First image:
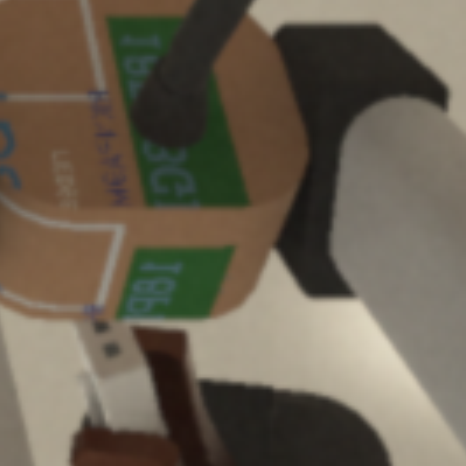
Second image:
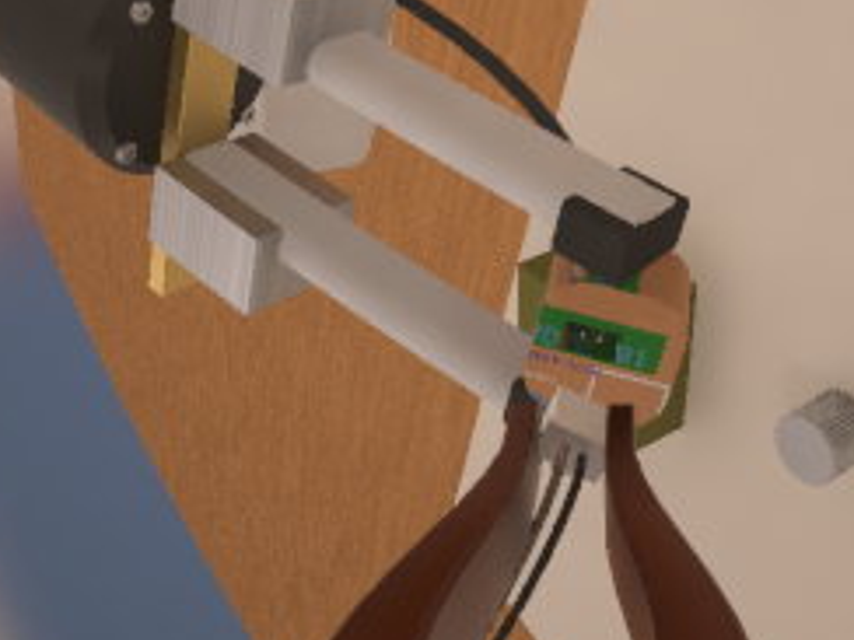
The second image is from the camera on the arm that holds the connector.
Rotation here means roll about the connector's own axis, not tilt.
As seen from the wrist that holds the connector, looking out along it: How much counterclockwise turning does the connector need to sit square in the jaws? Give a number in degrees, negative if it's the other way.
28
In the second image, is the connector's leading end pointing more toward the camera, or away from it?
away
